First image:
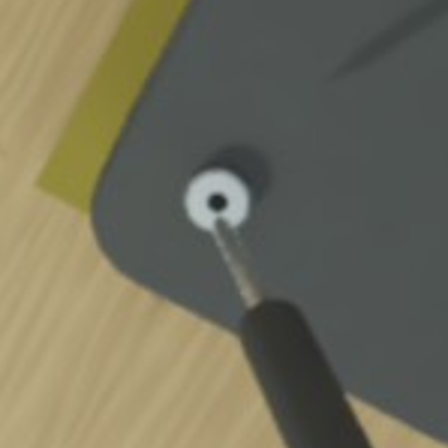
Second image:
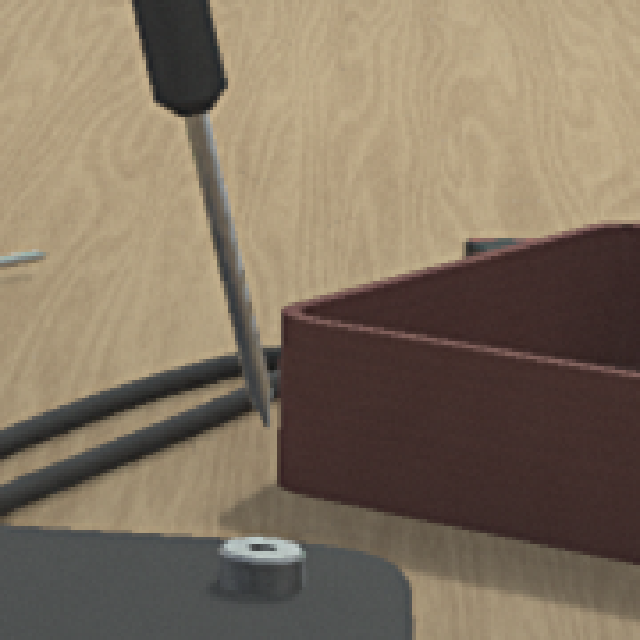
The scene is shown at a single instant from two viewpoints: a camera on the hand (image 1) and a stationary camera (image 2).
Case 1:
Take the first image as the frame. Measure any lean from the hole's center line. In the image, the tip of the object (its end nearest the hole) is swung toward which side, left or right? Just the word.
left
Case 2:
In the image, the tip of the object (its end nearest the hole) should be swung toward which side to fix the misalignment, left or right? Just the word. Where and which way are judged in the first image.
right
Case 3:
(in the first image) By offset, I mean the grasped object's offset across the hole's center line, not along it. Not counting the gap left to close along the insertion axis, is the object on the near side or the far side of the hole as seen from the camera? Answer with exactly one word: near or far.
near
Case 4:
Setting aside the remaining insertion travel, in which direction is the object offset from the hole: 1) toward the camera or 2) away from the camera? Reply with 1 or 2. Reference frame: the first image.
1
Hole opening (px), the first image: [217, 202]
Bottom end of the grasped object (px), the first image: [217, 216]
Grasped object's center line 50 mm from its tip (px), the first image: [316, 423]
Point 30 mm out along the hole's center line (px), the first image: [190, 301]
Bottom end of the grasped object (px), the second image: [267, 427]
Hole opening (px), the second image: [262, 547]
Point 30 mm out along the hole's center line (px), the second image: [270, 211]
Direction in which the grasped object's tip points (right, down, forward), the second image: [0.23, 0.96, 0.12]
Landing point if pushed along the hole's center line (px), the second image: [264, 555]
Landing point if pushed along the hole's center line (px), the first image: [226, 182]
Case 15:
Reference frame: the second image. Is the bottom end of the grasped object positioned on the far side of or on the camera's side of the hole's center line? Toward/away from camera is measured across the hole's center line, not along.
Camera's side
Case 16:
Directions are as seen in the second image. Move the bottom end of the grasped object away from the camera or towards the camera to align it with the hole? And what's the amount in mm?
Away, 3 mm
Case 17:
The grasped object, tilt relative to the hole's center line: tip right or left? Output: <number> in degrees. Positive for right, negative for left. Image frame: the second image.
14
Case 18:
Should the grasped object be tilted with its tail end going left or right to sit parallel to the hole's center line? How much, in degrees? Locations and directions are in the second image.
Right, 14°
